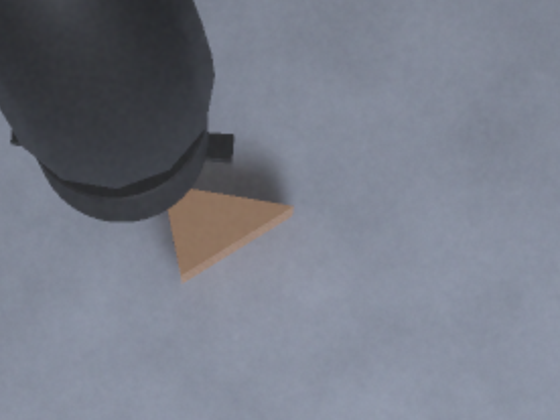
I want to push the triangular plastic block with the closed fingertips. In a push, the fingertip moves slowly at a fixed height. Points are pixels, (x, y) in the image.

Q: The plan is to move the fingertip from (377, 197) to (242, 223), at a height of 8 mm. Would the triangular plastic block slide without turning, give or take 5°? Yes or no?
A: Yes
